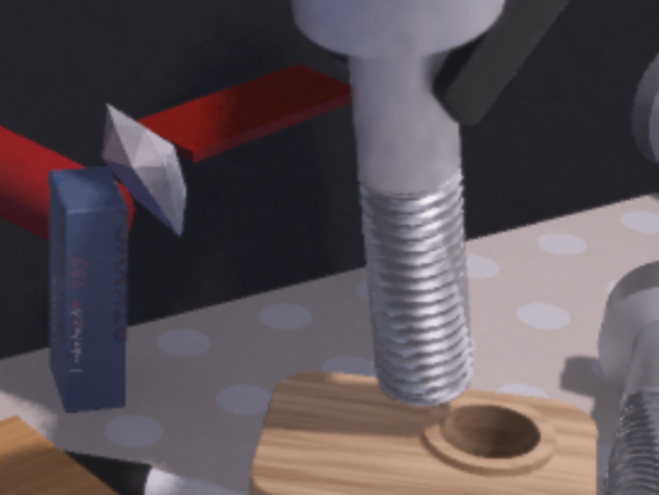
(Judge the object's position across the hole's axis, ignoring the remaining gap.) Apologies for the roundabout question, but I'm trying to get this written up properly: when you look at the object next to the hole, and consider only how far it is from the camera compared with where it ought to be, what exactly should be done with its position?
Move it closer to the camera

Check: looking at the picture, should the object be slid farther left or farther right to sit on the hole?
Farther right

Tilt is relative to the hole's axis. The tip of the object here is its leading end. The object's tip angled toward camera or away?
away

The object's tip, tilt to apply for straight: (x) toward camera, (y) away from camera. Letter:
x

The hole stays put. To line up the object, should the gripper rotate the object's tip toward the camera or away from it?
Rotate the tip 11° toward the camera.

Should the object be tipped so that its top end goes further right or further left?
right
